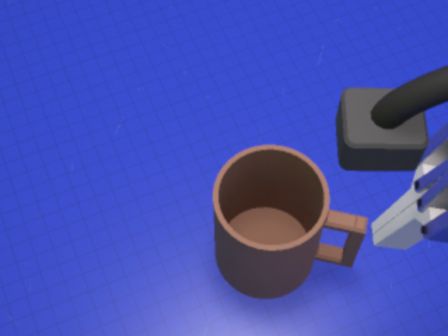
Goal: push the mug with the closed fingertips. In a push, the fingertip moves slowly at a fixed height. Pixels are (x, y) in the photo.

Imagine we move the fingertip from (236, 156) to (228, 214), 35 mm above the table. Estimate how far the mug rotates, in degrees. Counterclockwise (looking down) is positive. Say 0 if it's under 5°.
17
